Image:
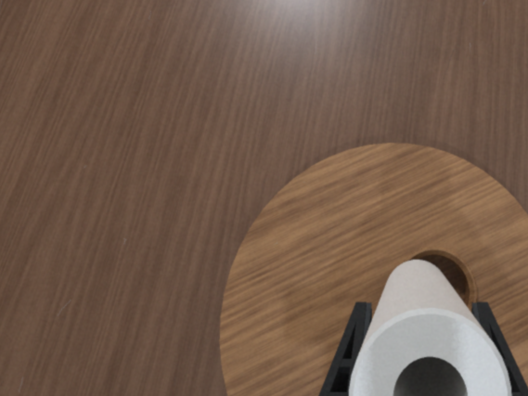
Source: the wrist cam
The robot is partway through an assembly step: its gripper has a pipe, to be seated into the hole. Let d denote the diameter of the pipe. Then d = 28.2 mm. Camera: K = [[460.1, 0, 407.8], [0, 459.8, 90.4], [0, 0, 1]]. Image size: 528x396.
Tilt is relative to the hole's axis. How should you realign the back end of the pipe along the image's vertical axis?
Tilt it up
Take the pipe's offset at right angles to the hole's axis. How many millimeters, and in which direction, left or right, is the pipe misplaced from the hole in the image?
8.2 mm, left
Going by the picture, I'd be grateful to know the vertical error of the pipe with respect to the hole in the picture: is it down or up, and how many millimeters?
Down, 0.8 mm
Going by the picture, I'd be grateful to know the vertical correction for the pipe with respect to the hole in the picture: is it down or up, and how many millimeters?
Up, 0.8 mm
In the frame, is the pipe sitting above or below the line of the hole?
Below
